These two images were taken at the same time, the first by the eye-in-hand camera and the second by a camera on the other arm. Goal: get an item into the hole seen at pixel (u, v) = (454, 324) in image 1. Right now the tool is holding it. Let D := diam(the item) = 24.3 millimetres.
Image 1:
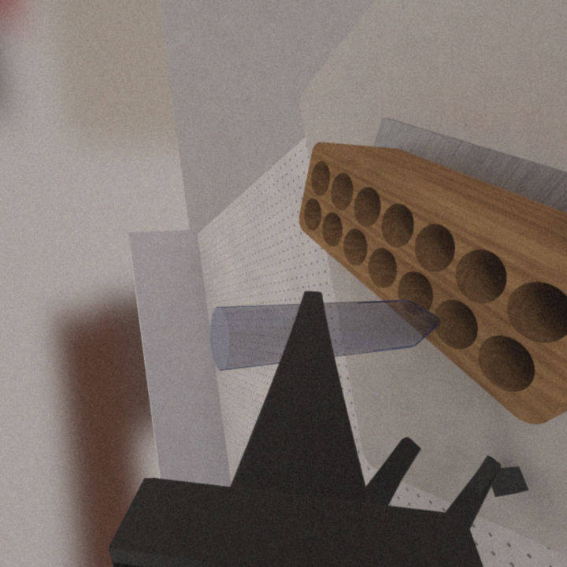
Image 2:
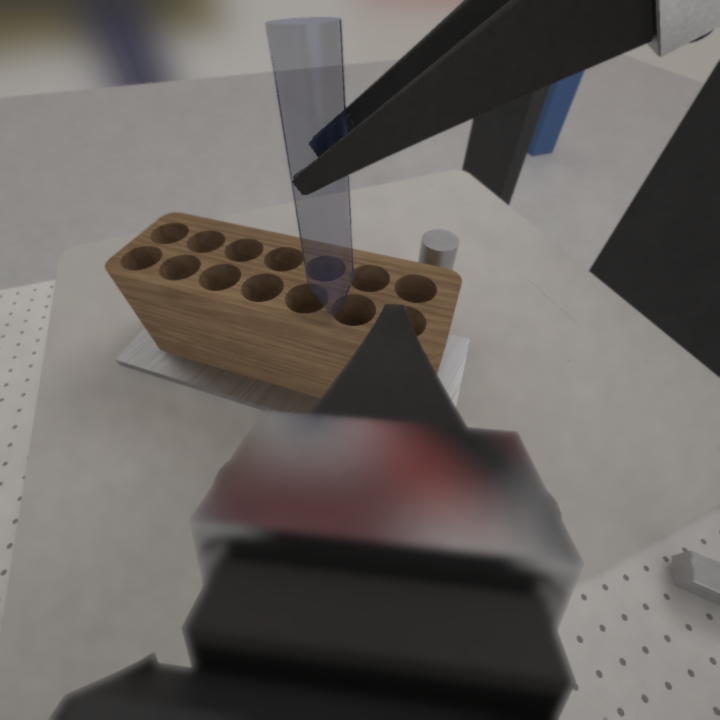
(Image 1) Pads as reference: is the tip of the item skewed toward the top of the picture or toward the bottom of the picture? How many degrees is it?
Down, 8°

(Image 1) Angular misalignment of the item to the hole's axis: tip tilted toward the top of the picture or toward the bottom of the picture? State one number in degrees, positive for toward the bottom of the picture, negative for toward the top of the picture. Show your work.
Tip at (435, 321)
50 mm back along its center line: (360, 327)
If it were straight, that would be at (362, 338)
The difference has a component of 10.9 px toward the top of the picture
At about 2.17 px/mm, that's 10.9 / 2.17 = 5.0 mm
Its back end leans asin(5.0 / 50) = 6° that way, so its tip points toward the bottom of the picture
So: +6

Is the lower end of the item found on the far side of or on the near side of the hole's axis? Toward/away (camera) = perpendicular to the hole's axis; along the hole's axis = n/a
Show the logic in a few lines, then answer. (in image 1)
Image 1: tip at (435, 321), hole at (454, 324)
Image 2: tip at (333, 311), hole at (353, 309)
Let g be the gap along the axis, d the offset away from image 1's camera, and s the offset downward in image 1
s ≈ -3.8 mm
In image 1 it looks 8.4 mm out along the axis: 0.63 g + 0.78 d + 0.01 s = 8.4
In image 2 it looks -0.9 mm out along the axis: 0.71 g - 0.34 d - 0.61 s = -0.9
Solving: g = 0.5 mm, d = 10.4 mm
So: Far side

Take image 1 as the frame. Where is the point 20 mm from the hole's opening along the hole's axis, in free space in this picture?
(426, 331)

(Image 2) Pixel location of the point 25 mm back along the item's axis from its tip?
(329, 272)

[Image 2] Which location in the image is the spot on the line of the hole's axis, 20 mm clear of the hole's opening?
(353, 281)

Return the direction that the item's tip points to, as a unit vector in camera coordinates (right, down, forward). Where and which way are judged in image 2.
[0.03, 0.69, 0.73]

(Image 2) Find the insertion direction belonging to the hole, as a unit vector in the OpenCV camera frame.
[0.00, 0.61, 0.79]

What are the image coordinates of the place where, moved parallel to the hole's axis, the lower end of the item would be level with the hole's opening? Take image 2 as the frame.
(334, 311)

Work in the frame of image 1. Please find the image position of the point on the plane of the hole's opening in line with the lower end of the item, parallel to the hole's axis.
(435, 321)
